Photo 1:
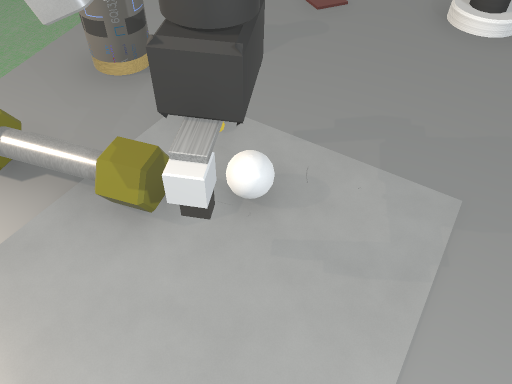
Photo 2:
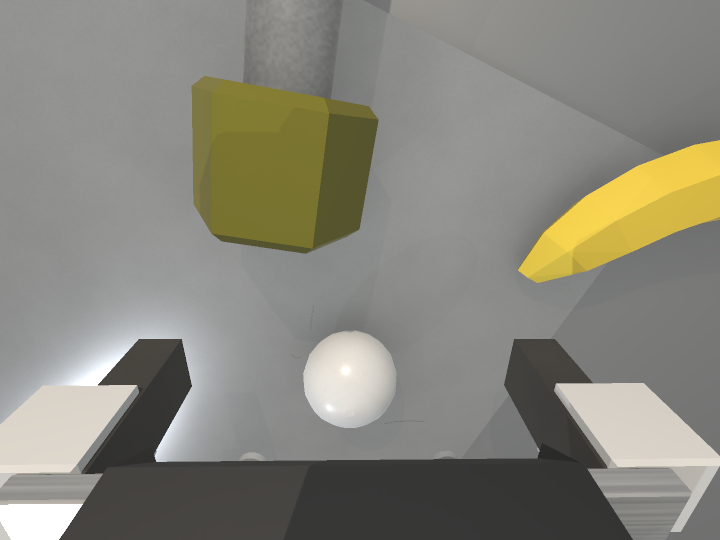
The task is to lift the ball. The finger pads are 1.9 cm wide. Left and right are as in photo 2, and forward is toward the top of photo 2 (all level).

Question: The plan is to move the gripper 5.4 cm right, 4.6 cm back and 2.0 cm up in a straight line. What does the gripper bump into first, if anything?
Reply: Nothing
